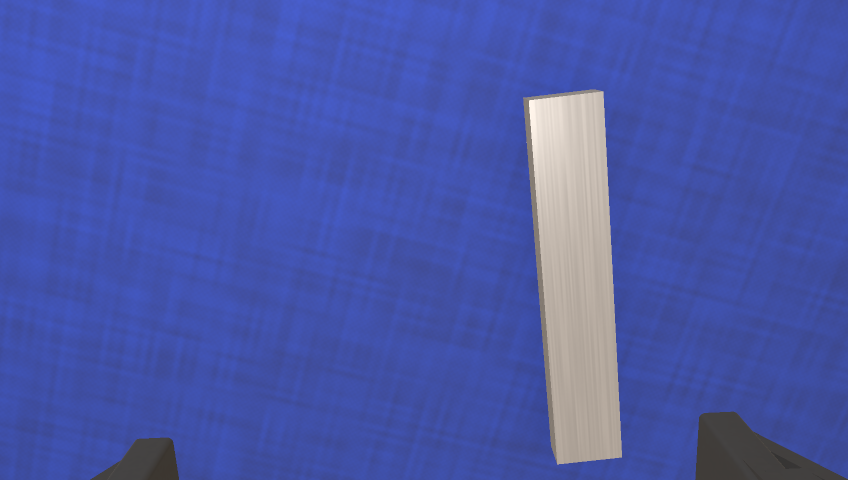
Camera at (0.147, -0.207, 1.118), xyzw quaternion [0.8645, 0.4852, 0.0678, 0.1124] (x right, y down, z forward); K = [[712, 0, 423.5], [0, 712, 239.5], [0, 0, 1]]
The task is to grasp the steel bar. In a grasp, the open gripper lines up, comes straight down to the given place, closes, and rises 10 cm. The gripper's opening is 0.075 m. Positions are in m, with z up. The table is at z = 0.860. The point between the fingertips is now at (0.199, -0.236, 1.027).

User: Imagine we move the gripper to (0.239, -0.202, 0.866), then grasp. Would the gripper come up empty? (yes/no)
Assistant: no
